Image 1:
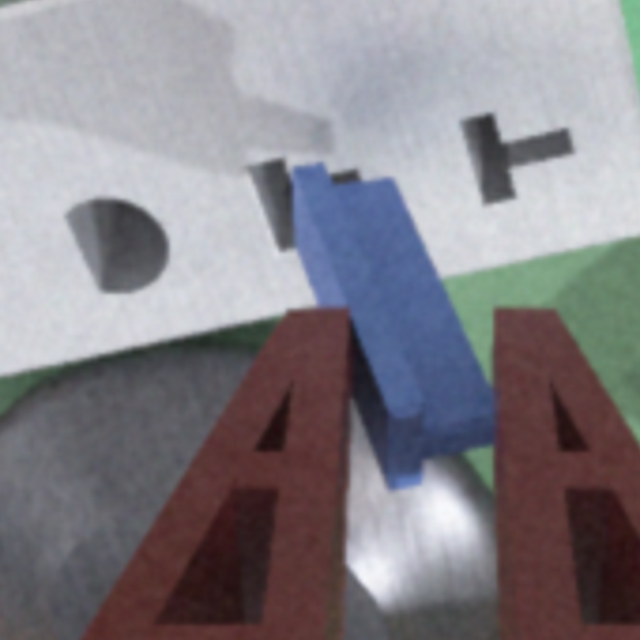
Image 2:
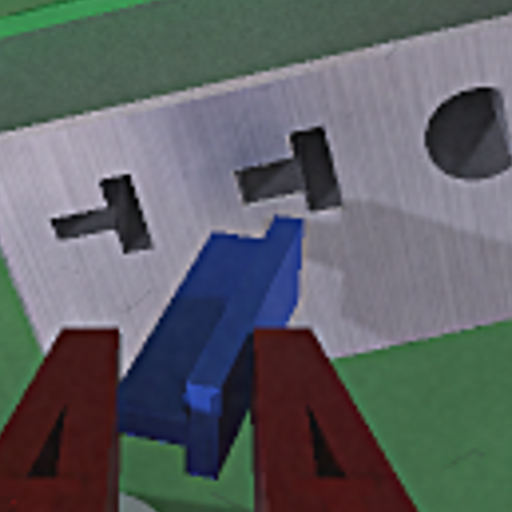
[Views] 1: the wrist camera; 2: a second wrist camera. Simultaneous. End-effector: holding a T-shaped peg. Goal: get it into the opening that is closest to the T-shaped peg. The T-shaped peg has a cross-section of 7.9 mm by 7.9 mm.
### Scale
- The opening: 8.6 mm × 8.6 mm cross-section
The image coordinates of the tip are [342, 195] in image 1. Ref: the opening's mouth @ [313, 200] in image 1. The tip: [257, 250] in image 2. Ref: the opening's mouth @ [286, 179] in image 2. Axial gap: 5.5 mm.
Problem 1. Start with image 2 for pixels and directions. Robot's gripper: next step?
Swing the T-shaped peg's rear end 16 degrees right and 9 degrees away from the camera, pivoting on its tip. Roll it 15 degrees counterclockwise, as seen from its rear end. Move the T-shaped peg 3 mm right and 3 mm towards the camera. Then guide it straight in.
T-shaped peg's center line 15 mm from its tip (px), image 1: [395, 321]
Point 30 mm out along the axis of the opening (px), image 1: [290, 435]
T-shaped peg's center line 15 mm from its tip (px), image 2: [210, 339]
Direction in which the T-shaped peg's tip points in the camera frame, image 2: [0.28, -0.35, 0.89]
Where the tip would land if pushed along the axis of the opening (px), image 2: [255, 214]
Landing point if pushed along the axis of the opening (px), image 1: [344, 159]
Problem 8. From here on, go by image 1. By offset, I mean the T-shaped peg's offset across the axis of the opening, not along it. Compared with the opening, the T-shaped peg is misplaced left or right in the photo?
Right
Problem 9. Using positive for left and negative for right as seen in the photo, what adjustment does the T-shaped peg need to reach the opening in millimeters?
+2 mm
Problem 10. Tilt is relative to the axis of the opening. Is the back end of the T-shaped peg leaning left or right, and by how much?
Right, 17°
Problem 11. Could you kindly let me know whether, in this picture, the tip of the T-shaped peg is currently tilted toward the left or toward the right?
The tip is tilted toward the left.
